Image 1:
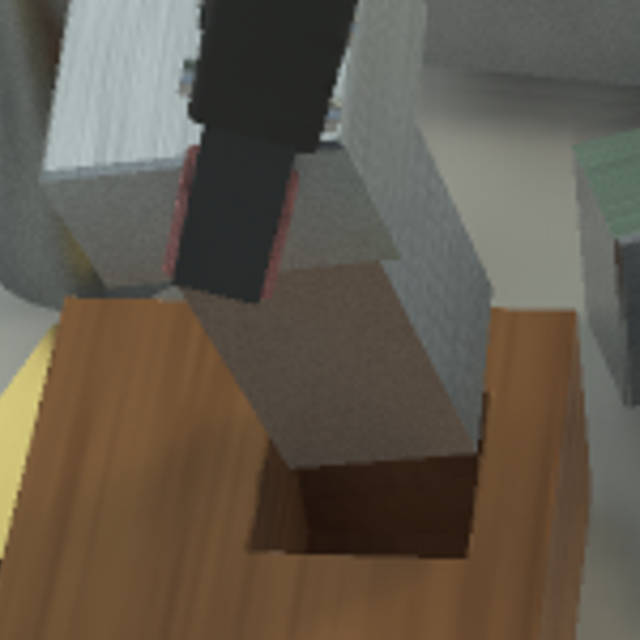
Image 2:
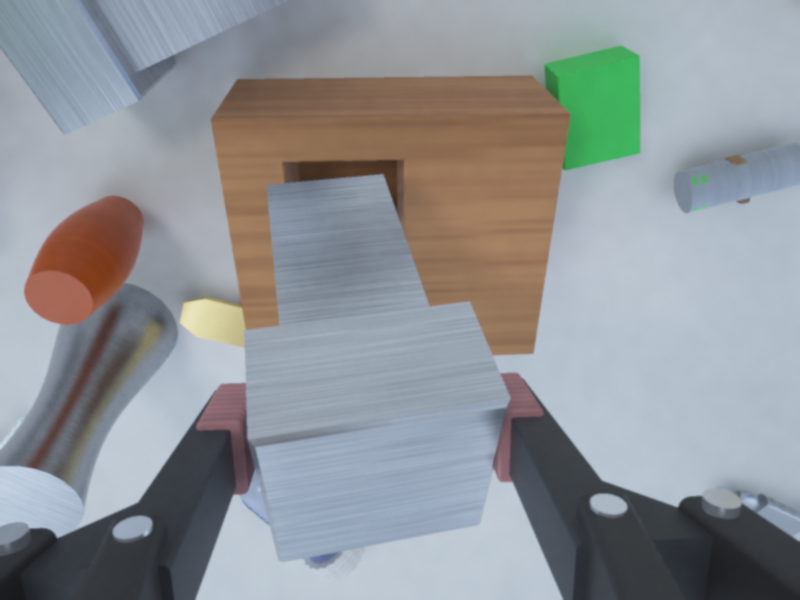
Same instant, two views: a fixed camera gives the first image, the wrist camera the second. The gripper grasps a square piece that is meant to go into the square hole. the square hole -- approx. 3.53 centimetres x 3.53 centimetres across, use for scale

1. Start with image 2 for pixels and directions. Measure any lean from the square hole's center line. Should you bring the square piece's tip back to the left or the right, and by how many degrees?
The right, 9°
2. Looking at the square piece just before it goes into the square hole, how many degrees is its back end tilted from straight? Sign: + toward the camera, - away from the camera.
-9°
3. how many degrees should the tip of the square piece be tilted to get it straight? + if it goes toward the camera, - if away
-9°
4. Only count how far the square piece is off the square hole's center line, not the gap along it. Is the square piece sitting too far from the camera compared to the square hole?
No
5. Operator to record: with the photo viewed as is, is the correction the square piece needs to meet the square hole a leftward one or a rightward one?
Rightward
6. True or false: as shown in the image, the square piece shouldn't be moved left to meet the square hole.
True
